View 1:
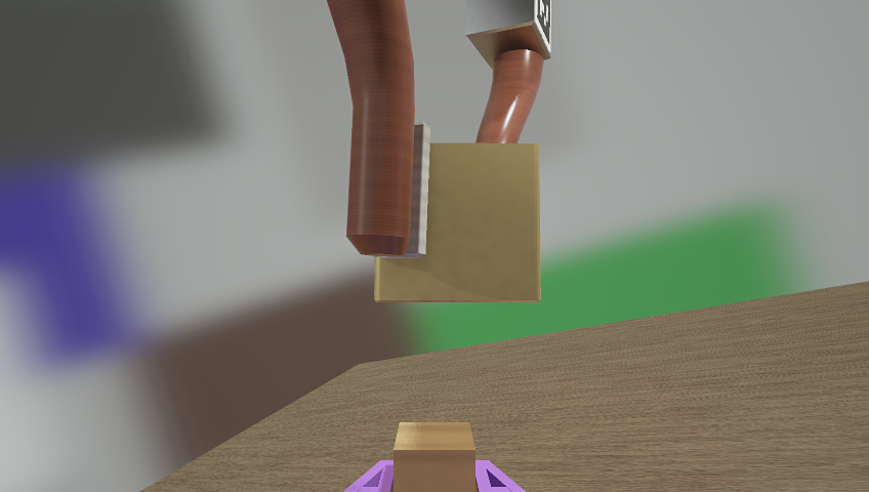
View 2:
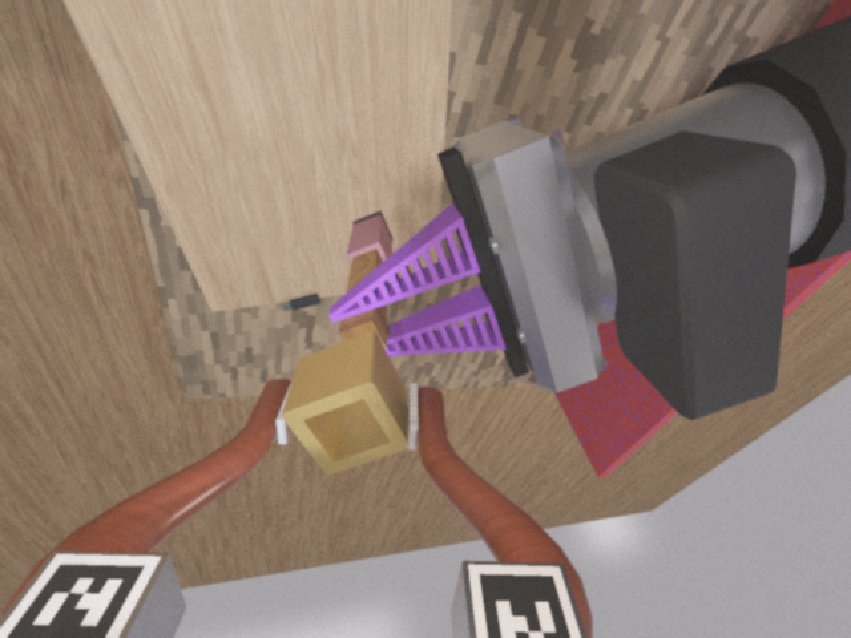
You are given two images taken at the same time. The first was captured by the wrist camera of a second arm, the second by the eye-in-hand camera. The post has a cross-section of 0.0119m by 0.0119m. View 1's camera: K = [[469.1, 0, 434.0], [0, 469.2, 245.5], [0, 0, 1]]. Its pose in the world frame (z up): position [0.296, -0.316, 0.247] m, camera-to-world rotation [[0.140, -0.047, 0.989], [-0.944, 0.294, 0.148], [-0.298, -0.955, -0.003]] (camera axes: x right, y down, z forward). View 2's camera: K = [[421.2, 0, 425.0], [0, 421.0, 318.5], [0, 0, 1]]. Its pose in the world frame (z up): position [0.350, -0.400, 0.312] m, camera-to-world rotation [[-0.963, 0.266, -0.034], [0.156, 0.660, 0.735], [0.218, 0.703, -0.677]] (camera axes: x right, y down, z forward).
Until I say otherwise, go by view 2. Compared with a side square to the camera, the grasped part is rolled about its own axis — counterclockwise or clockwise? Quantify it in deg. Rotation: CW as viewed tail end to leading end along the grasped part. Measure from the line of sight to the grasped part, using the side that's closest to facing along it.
counterclockwise, 30.8°

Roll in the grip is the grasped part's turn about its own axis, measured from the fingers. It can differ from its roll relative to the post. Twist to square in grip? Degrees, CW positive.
+26.2°

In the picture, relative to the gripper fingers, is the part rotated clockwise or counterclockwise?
It's rotated counterclockwise.

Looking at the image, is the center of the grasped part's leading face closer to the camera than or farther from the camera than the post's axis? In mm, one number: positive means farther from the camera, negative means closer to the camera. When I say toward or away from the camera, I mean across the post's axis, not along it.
-3

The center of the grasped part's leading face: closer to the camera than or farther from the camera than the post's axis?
closer

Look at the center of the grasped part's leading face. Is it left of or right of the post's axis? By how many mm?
left, 2 mm

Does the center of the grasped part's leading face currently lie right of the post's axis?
no
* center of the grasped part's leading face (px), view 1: (453, 296)
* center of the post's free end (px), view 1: (434, 435)
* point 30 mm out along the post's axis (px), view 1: (434, 245)
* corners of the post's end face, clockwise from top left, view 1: (399, 422), (469, 422), (475, 449), (393, 449)
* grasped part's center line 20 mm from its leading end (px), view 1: (453, 172)
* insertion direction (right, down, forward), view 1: [0.00, 1.00, -0.04]
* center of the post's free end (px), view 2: (363, 341)
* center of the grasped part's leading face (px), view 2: (354, 375)
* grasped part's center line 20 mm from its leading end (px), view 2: (348, 426)
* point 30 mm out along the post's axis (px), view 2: (357, 402)
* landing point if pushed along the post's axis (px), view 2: (358, 333)
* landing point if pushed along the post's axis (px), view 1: (454, 434)

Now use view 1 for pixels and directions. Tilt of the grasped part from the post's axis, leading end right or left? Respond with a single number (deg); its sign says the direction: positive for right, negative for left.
0.0
